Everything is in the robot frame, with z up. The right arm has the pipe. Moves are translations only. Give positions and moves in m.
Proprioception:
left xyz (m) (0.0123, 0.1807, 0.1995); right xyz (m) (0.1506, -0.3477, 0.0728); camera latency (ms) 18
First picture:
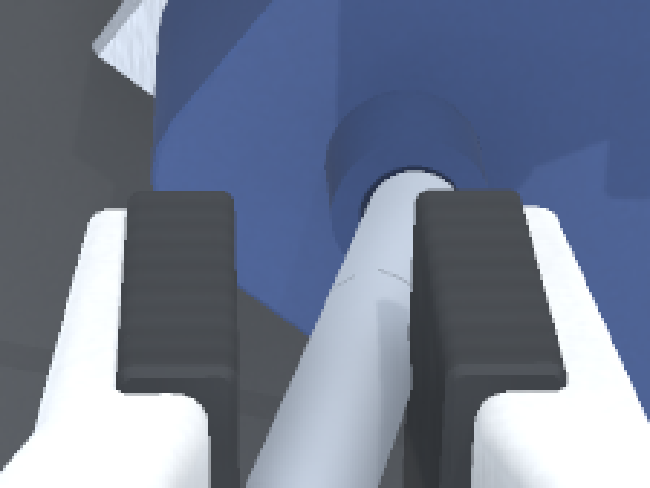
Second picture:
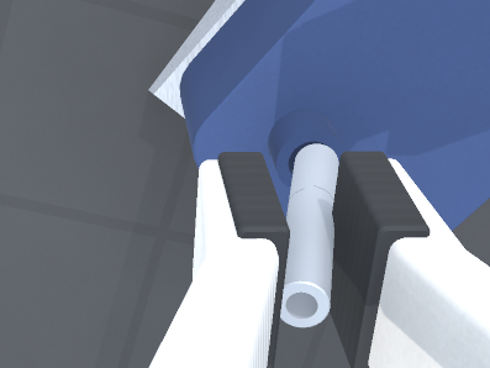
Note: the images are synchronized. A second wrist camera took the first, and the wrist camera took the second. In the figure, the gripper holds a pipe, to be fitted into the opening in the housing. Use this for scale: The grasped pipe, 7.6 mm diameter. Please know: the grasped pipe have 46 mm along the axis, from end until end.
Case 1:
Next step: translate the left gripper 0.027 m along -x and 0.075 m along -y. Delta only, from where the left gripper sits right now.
(-0.0270, -0.0750, 0.0000)
